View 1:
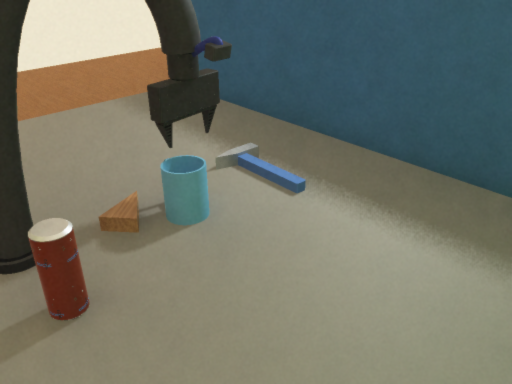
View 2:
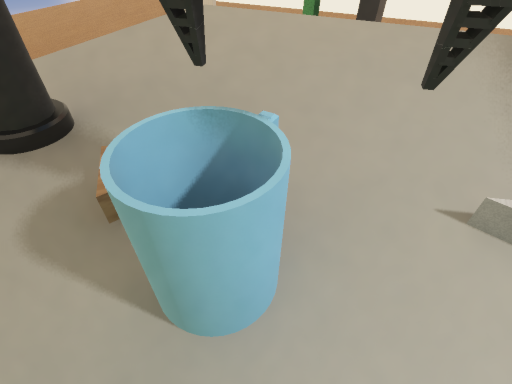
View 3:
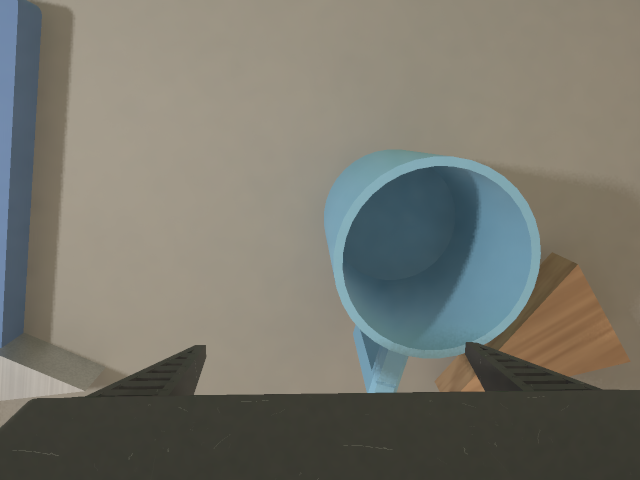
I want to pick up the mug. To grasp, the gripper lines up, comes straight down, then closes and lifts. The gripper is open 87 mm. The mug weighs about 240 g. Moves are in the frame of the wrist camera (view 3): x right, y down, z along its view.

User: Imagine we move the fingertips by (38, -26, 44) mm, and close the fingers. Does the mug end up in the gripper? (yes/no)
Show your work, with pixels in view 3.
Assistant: Open fingertips: (320, 265) and (523, 263)
Their height above the table: 81 mm
Way in: clear.
The fingers overlap it by 20 mm from their tips.
Width at the pads: 78 mm
Once gripped, the pads press on it head-on.
Weight: about 240 g
Center of mass: (403, 244), 1 mm horizontally from the middle of where it's gripped
The pads can hold that.
Answer: yes

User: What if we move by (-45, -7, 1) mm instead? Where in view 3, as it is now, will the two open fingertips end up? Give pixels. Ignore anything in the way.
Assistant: (71, 329) and (330, 326)

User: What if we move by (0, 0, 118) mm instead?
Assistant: (254, 304) and (404, 302)

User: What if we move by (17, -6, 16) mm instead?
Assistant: (263, 326) and (499, 323)

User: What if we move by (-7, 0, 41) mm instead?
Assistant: (212, 328) and (419, 326)
